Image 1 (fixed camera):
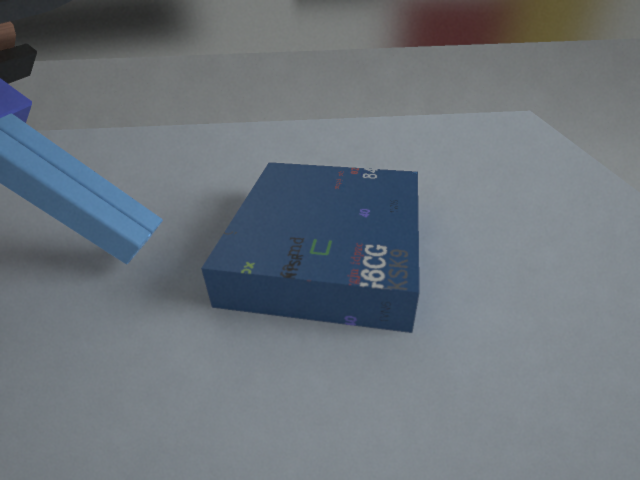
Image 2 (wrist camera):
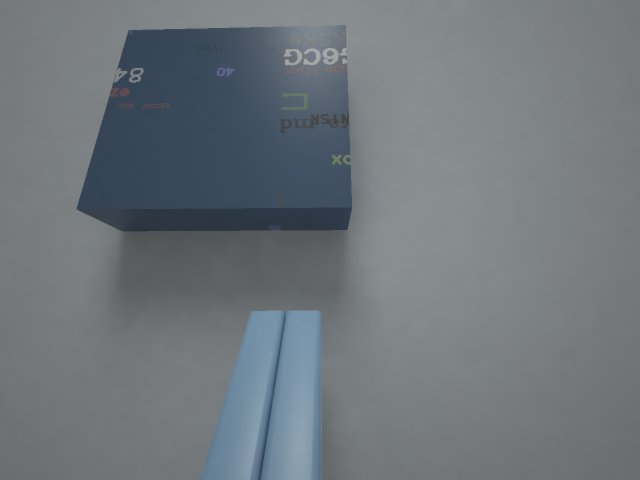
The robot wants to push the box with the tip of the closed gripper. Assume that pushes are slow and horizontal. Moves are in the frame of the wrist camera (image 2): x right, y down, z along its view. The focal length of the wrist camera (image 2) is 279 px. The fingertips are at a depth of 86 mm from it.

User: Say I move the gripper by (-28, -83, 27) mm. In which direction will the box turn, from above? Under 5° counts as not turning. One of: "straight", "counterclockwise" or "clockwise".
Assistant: straight
